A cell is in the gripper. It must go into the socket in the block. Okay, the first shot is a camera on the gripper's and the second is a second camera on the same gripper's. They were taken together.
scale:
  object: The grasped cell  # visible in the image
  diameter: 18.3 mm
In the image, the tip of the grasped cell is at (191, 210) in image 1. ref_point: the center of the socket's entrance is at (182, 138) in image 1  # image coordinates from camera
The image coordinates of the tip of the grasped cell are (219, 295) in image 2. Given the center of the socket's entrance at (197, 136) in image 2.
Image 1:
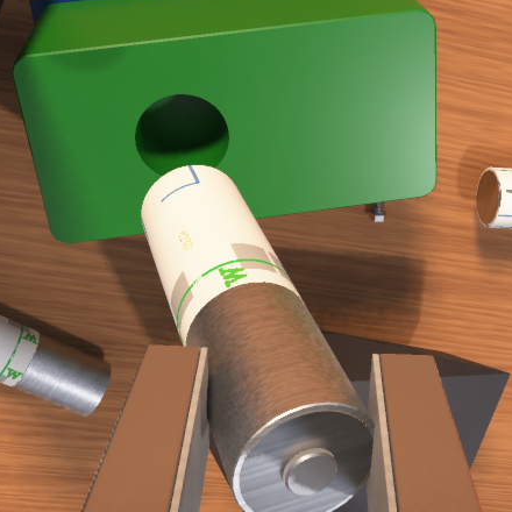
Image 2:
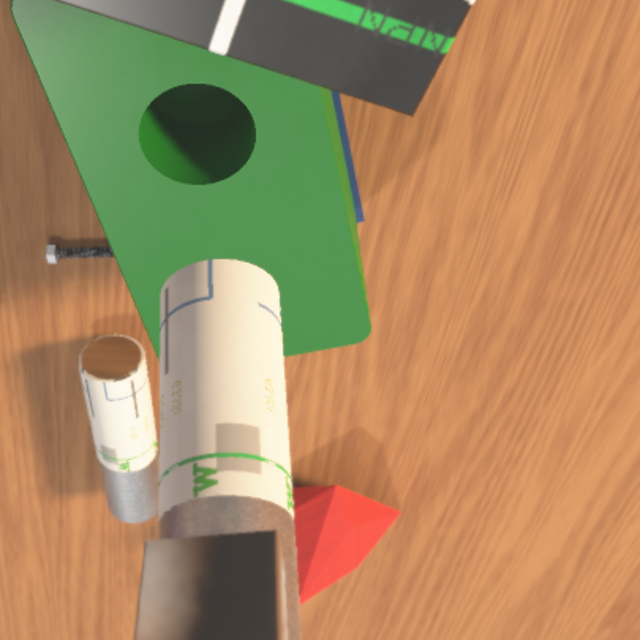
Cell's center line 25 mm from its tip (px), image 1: (224, 283)
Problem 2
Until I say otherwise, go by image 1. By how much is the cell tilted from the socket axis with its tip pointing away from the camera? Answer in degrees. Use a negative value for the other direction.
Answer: 0
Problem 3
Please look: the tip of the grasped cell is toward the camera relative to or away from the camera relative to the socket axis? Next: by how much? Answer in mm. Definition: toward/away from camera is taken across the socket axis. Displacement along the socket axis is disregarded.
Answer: Toward, 3.8 mm
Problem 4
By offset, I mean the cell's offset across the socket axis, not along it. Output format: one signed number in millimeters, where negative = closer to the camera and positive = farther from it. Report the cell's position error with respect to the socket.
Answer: -3.8
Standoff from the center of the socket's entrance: 42.2 mm
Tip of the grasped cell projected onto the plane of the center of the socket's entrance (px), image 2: (219, 140)
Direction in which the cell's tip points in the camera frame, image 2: [-0.02, -0.85, 0.52]
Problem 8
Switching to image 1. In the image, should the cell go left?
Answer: Yes
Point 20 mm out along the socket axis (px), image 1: (183, 176)
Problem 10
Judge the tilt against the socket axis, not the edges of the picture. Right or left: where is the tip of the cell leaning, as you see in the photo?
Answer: left
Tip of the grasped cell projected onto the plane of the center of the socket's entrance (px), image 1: (188, 122)
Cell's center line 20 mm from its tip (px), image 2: (222, 405)
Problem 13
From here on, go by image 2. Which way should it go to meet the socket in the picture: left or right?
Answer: Left
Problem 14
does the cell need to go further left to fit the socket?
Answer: yes
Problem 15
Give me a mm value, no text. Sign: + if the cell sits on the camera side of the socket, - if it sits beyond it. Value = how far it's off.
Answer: -0.7
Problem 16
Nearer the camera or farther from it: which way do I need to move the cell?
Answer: Nearer the camera.
